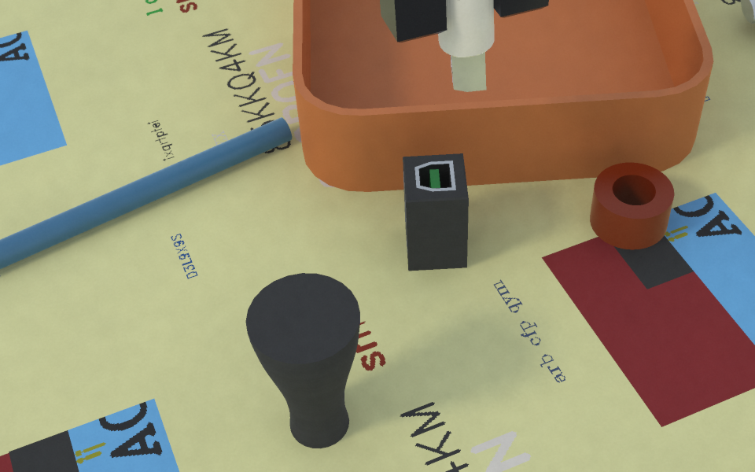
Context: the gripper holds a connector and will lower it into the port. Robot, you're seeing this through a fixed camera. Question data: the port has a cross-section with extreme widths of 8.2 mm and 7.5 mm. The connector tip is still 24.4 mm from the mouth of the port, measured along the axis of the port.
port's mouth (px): (435, 176)
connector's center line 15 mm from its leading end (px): (466, 30)

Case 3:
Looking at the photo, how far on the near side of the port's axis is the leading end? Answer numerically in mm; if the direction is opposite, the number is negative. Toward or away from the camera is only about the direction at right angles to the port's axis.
-6.8

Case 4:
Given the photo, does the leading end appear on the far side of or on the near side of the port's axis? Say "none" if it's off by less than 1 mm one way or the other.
far side
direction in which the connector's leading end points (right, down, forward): [0.10, 0.61, 0.79]
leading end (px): (468, 80)

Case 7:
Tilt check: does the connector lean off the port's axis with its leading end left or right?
right

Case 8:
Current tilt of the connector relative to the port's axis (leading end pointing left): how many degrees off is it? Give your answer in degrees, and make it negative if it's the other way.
-3

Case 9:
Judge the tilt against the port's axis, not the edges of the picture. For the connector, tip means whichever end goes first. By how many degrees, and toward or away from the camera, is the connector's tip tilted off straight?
4 degrees, away from the camera.

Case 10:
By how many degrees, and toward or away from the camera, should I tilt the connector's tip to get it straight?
4 degrees, toward the camera.
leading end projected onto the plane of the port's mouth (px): (466, 156)
